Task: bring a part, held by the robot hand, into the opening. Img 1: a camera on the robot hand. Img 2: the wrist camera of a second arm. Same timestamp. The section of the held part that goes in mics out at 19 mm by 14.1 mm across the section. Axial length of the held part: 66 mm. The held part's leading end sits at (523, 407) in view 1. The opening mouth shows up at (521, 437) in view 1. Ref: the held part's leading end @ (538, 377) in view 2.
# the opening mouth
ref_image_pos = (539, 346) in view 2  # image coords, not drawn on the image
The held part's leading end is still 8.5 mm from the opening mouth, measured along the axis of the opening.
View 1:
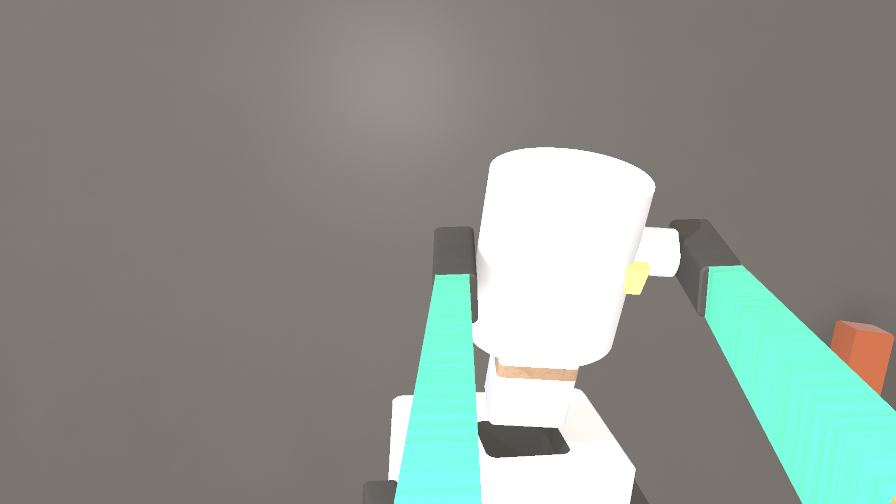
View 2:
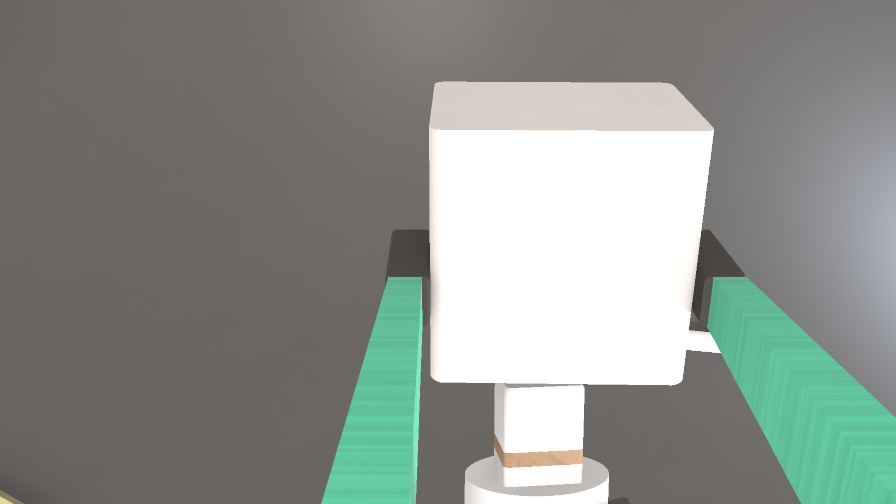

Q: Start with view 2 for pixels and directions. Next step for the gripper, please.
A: Tilt the part's back end 13° farther from the camera, pivoting on its tip. Roll it 8° counterclockwise, as seen from its back end. Then slide it straight in.
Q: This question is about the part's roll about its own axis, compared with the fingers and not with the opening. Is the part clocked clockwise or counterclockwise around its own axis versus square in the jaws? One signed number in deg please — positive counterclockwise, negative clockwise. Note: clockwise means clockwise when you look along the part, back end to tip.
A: +2
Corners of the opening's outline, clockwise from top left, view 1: (472, 421), (551, 417), (572, 453), (488, 458)
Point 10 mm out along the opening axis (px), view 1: (525, 402)
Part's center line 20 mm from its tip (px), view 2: (537, 456)
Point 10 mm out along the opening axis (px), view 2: (537, 383)
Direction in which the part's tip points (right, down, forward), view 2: [0.00, -0.98, -0.18]
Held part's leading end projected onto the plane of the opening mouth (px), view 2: (540, 346)
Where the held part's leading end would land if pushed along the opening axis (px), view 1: (520, 436)
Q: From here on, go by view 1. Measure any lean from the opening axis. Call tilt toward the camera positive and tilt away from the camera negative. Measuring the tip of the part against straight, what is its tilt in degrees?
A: -13°
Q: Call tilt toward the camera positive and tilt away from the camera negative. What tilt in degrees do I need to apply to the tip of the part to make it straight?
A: +13°
